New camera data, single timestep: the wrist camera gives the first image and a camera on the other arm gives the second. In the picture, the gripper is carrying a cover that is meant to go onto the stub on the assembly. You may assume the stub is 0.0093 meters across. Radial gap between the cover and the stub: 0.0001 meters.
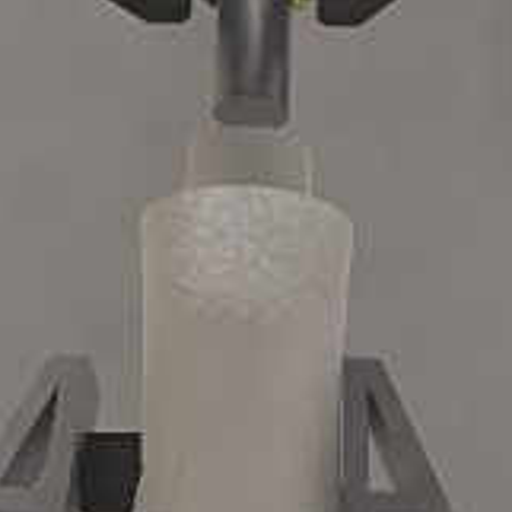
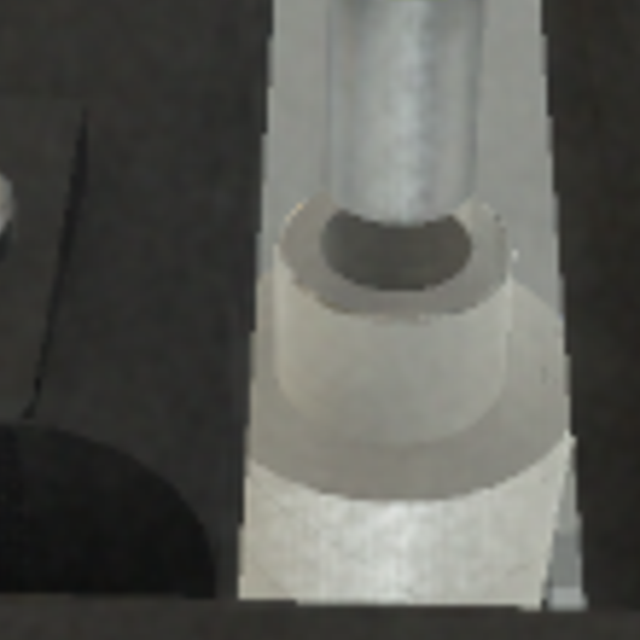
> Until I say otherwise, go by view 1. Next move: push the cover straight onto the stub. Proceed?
Yes. It's lined up and straight, so slide it straight on.
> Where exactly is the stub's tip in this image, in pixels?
[251, 114]
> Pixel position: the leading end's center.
[250, 152]
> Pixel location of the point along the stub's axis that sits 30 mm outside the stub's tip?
[244, 352]
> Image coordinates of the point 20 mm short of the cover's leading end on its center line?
[245, 310]
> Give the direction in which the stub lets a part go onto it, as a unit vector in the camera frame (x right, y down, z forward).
[0.01, -0.97, 0.26]
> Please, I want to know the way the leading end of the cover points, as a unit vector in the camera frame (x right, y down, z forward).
[0.01, -0.97, 0.26]
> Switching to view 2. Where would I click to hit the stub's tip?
[398, 178]
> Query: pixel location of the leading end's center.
[396, 243]
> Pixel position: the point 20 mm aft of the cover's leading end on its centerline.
[384, 482]
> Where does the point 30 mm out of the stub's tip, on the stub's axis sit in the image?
[383, 536]
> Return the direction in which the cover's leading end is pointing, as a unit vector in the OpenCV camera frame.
[0.03, -0.86, -0.50]
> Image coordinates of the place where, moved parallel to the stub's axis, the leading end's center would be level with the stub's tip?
[398, 178]
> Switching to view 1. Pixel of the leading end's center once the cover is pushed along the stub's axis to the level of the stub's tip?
[251, 114]
